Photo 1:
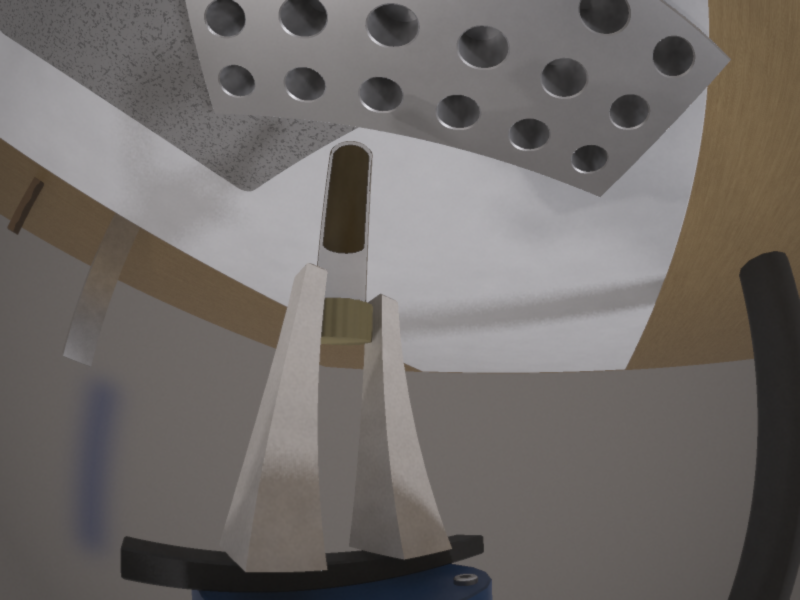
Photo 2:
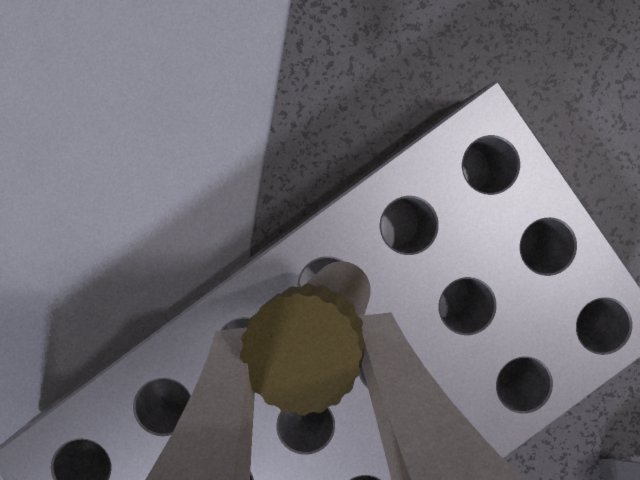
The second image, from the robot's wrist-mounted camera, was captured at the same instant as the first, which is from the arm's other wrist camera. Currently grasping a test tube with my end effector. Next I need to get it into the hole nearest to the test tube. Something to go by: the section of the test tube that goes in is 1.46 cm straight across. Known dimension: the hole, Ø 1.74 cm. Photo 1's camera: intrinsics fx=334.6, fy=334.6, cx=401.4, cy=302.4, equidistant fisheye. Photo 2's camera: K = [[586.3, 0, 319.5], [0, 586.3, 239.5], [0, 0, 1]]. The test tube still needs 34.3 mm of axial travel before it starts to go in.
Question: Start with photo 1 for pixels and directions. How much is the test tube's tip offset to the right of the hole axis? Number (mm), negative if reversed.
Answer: -3.3
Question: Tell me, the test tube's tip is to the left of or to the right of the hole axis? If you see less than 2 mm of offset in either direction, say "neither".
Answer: Left
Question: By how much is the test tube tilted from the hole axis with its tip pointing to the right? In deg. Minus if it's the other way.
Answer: -10
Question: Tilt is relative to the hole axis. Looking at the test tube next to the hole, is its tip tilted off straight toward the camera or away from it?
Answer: Its tip is tilted off toward the camera.
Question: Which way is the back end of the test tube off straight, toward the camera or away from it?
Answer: Away from the camera, by 4°.
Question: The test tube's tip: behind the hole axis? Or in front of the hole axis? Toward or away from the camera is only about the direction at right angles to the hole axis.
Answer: Behind
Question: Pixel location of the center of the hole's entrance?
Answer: (380, 95)
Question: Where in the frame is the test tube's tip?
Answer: (351, 153)
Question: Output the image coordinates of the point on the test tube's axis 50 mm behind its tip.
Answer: (340, 296)
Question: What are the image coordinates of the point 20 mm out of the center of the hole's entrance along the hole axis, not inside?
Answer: (370, 124)
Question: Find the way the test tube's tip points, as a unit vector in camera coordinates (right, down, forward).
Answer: [0.00, -0.97, 0.24]
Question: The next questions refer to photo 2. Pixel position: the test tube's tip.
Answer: (342, 289)
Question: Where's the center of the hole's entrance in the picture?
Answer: (327, 286)
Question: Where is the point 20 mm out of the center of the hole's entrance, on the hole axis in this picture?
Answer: (331, 295)
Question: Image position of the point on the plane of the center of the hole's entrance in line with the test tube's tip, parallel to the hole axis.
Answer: (332, 273)
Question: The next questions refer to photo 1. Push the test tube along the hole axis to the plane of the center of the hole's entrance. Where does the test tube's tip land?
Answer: (371, 97)
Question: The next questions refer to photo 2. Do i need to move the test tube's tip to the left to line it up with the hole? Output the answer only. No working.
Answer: Yes
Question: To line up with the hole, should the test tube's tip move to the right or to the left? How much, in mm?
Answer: Left, 1.7 mm
